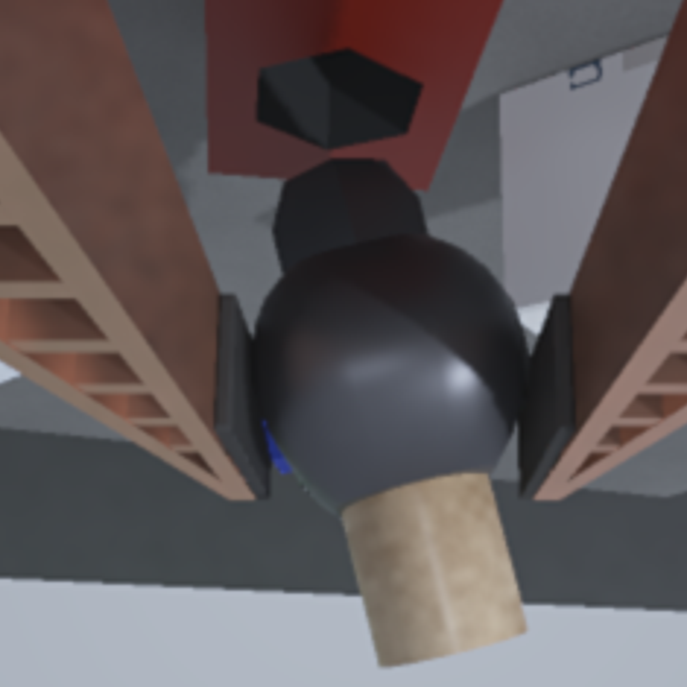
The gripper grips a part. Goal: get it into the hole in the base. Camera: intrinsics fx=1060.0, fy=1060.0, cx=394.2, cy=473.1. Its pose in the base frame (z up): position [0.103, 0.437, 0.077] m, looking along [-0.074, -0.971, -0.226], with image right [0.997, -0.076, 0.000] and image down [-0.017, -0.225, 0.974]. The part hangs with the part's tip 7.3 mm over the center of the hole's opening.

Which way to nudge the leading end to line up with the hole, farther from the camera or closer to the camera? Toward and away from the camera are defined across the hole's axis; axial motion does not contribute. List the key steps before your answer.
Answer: Leading end at (335, 182), hole at (337, 103)
Gap along the axis ≈ 7.3 mm
Pushed straight in, it lands at (335, 128)
Its miss has a component of 24.9 px farther from the camera
Scale that way ≈ 4.64 px/mm
Offset = 24.9 / 4.64 = 5.4 mm
So: Closer
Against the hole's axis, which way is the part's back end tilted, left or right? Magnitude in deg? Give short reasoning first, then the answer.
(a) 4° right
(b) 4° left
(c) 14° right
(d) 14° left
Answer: Leading end at (335, 182)
50 mm back along its center line: (437, 588)
If it were straight, that would be at (329, 598)
The difference has a component of 110.3 px right
At about 8.92 px/mm, that's 110.3 / 8.92 = 12.4 mm
Its back end leans asin(12.4 / 50) = 14° that way, so its leading end points left
So: c
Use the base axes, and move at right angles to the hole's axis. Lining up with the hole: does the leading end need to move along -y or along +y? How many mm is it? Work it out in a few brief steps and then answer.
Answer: Move right ≈ 0.1 mm, along [0.99, -0.14, 0.00]
Move farther from the camera ≈ -5.4 mm, along [-0.14, -0.99, 0.00]
y: 0.1 × -0.14 + -5.4 × -0.99 = 5.3 mm
So: 5.3 mm +y
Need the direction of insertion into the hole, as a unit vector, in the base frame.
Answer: [0.00, 0.00, -1.00]
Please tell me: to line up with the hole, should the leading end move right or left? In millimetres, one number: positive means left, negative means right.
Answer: -0.1
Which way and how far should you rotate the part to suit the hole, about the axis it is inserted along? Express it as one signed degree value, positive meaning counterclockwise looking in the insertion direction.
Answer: -9°
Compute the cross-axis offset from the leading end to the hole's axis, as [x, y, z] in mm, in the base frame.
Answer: [0.8, 5.3, 0.0]
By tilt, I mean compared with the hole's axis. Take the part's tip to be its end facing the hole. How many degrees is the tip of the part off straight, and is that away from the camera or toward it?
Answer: 5°, toward the camera
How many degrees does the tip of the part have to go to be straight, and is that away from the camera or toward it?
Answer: 5°, away from the camera
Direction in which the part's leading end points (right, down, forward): [-0.24, -0.96, 0.12]
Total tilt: 15°
